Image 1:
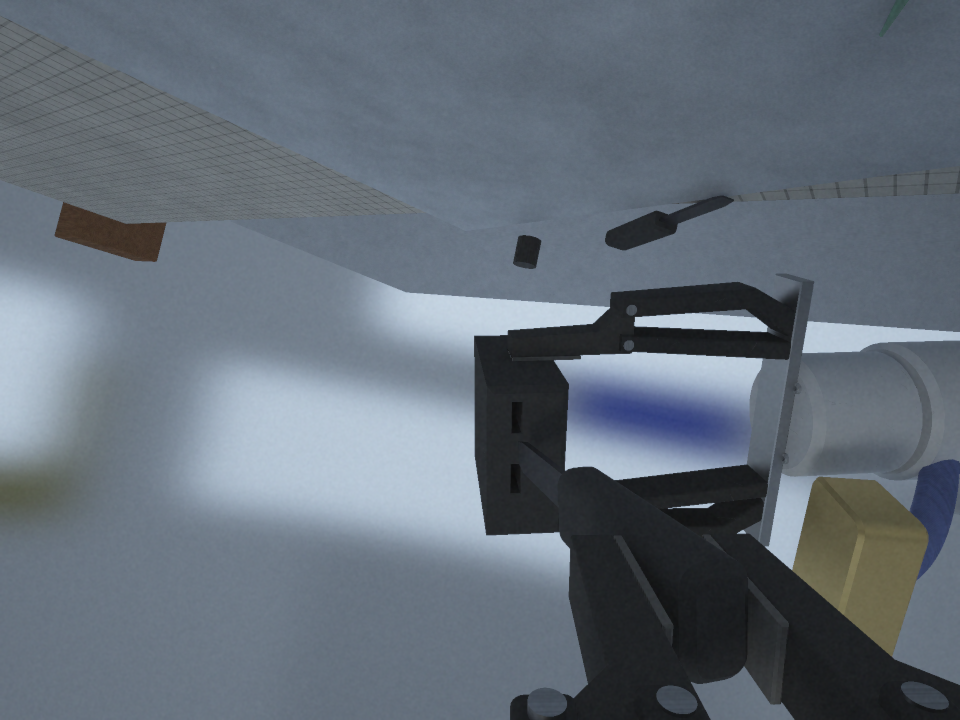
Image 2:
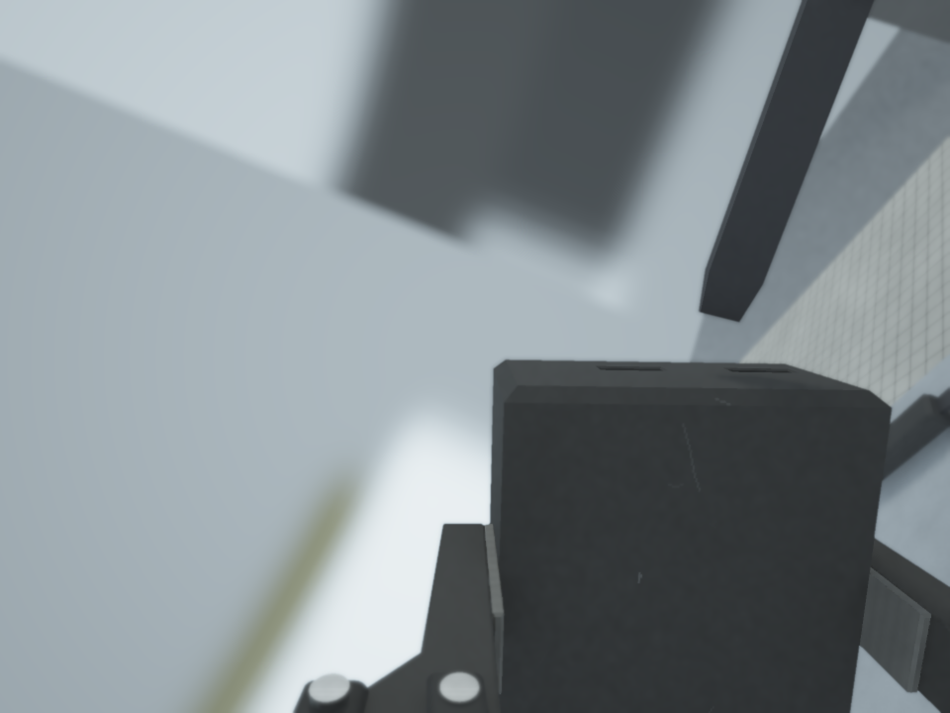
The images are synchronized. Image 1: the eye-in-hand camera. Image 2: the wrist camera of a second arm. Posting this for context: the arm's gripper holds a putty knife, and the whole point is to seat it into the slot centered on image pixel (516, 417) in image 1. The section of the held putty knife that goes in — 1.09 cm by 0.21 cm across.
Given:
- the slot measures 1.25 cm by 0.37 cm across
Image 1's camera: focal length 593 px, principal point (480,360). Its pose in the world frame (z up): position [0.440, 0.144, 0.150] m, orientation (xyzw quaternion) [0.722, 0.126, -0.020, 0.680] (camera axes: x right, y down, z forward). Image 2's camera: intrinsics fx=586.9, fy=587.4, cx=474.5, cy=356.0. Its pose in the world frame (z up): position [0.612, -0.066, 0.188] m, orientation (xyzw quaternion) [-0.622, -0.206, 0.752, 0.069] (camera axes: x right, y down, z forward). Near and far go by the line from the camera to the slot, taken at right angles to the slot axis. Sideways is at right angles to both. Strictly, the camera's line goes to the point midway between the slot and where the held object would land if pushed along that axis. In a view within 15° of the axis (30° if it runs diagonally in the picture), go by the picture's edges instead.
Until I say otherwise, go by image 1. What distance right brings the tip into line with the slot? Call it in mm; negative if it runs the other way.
2.9

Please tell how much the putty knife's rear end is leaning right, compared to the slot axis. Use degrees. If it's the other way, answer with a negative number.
11

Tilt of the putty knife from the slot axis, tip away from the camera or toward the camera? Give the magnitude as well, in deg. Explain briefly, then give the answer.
Tip at (519,452)
50 mm back along its center line: (567,494)
If it were straight, that would be at (544,532)
The difference has a component of 26.2 px toward the camera
At about 3.08 px/mm, that's 26.2 / 3.08 = 8.5 mm
Its rear end leans asin(8.5 / 50) = 10° that way, so its tip points away from the camera
Final answer: 10 deg away

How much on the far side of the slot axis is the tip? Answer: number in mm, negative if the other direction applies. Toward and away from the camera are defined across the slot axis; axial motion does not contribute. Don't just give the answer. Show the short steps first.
Image 1: tip at (519,452), slot at (516,417)
Image 2: tip at (718,317), slot at (760,370)
Let g be the gap along the axis, d the offset away from image 1's camera, and s the offset to the right in image 1
s ≈ -2.9 mm
In image 1 it looks 12.1 mm out along the axis: 0.41 g + 0.91 d + 0.01 s = 12.1
In image 2 it looks 9.5 mm out along the axis: 0.99 g - 0.11 d - 0.11 s = 9.5
Solving: g = 10.2 mm, d = 8.7 mm
Final answer: 8.7

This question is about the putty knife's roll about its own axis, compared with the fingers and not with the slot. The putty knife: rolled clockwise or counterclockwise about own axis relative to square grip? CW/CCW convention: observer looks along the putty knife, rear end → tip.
Counterclockwise
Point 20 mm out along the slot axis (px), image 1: (524,441)
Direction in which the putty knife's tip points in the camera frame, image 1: [-0.20, -0.08, 0.98]
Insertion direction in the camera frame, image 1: [-0.07, -0.30, 0.95]
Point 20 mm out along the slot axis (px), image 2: (771,267)
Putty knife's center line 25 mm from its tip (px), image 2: (767,186)
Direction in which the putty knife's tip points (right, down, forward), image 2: [-0.24, 0.93, 0.28]
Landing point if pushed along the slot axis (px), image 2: (714,369)
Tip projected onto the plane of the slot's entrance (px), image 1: (516,440)

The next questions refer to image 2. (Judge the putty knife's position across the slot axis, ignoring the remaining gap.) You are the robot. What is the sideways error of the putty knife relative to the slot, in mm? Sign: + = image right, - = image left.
-8.3 mm
